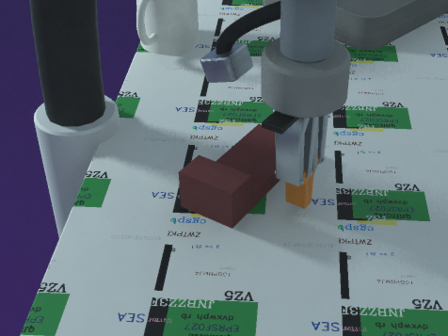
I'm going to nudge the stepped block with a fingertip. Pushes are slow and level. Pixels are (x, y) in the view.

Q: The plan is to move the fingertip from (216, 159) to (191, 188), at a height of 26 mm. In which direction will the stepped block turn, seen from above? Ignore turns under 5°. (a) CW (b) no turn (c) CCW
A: c
